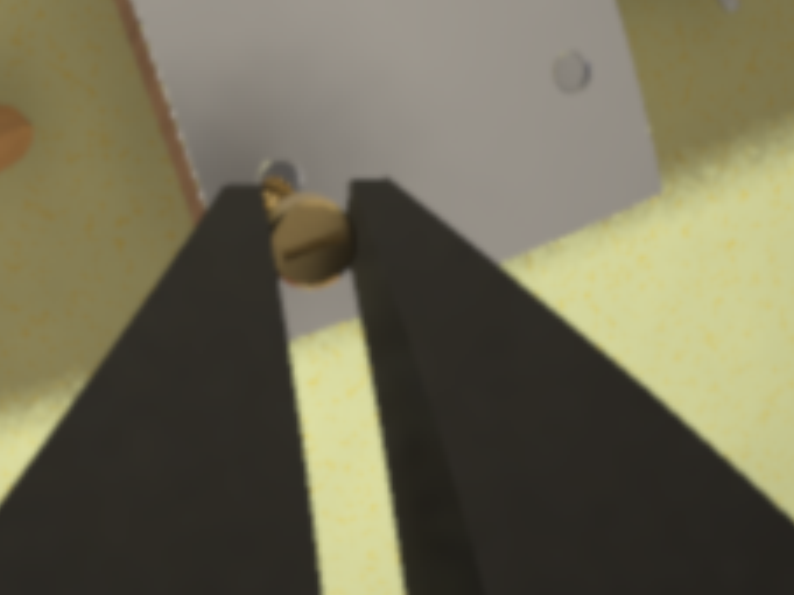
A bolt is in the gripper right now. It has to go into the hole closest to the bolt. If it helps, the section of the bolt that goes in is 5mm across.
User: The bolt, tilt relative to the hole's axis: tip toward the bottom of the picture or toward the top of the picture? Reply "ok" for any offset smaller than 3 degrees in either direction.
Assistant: ok
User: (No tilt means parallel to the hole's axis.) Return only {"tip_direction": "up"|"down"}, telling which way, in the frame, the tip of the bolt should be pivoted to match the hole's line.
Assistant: {"tip_direction": "up"}
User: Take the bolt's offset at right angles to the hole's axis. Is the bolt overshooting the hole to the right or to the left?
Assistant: left
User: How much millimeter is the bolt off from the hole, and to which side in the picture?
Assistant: 3.0 mm to the left
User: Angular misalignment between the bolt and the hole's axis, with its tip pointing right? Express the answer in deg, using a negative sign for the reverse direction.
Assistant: -1
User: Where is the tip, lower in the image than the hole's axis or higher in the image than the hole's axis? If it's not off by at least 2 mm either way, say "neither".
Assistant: neither
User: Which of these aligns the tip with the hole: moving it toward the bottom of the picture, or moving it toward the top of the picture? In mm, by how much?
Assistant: Down, 1.4 mm
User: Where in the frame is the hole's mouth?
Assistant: (280, 180)
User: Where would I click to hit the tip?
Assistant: (273, 192)
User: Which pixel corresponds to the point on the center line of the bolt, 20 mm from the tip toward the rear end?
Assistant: (291, 217)
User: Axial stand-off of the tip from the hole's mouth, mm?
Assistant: Unclear when looking along the axis: probably 17 to 32 mm. A side view would help.
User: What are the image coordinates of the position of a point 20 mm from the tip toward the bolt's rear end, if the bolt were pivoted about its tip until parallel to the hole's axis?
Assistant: (288, 223)
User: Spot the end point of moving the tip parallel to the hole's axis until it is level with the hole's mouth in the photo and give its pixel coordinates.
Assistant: (263, 172)
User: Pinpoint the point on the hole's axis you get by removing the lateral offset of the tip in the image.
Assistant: (293, 202)
